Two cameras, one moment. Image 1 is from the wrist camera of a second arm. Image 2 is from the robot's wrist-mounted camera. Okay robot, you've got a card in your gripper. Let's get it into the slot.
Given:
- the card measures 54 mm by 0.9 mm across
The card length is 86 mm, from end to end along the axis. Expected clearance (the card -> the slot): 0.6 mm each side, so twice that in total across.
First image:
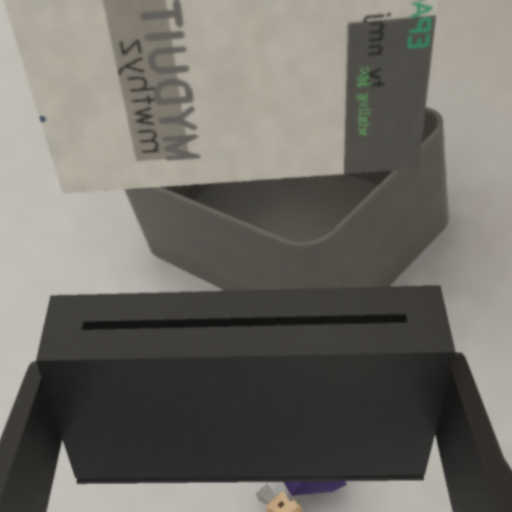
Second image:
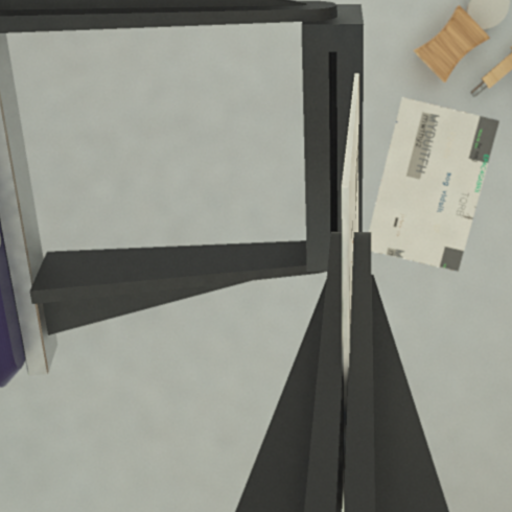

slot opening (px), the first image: (242, 322)
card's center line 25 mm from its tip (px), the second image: (354, 222)
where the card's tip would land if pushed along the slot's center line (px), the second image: (355, 155)
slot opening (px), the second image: (333, 155)
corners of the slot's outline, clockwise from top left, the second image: (328, 52), (336, 52), (338, 249), (330, 249)
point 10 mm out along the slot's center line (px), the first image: (240, 278)
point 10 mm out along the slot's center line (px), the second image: (333, 167)
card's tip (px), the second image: (356, 186)
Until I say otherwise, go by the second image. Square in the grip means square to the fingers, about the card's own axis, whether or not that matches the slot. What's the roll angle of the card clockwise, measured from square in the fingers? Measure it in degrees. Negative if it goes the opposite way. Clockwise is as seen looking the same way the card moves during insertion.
0
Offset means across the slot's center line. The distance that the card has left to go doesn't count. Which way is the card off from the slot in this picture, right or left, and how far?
Right, 6 mm
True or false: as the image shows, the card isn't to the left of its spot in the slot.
True
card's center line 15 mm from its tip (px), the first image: (228, 91)
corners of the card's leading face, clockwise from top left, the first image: (72, 190), (408, 166), (409, 170), (71, 193)
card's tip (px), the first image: (236, 180)
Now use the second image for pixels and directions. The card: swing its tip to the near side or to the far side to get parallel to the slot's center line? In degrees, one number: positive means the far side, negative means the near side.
-2
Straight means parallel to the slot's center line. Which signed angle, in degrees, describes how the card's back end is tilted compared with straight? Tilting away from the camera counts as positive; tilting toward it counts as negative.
-2°
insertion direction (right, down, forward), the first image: [0.06, 0.65, 0.76]
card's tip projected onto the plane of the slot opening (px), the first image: (241, 298)
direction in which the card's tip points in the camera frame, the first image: [0.11, 0.63, 0.77]
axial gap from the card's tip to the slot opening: 25 mm
